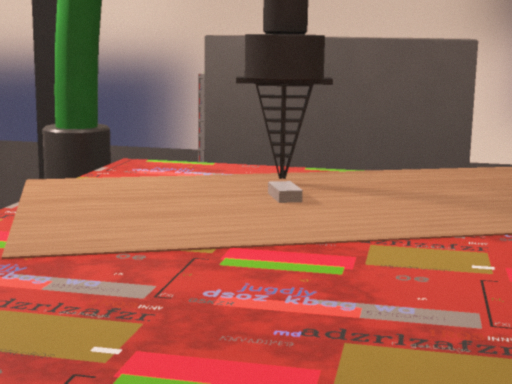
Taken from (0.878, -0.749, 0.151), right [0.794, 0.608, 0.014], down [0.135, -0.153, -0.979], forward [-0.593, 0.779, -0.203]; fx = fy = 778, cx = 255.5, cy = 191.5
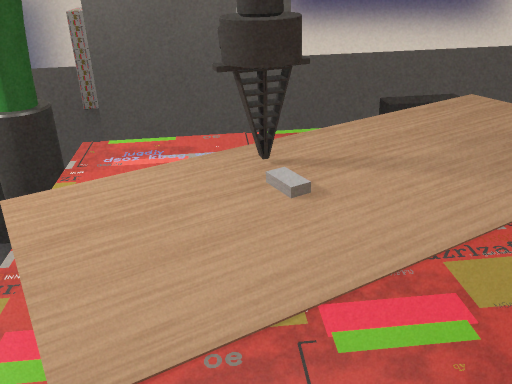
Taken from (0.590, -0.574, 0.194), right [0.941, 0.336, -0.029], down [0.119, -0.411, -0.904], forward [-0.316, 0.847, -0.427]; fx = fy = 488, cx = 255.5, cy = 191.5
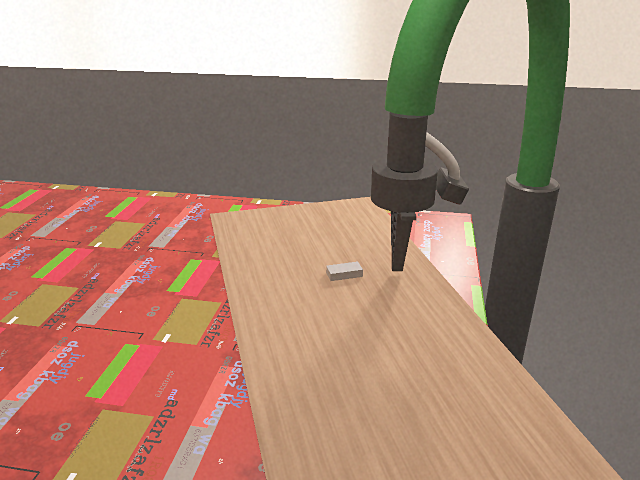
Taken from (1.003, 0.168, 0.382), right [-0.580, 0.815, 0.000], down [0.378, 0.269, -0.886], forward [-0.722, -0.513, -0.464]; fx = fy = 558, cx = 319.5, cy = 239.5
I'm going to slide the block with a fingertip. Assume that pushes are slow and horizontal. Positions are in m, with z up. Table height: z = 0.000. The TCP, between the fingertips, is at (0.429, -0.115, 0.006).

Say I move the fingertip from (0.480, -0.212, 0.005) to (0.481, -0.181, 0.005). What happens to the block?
It slides, and turns counterclockwise by about 30° (seen from above).
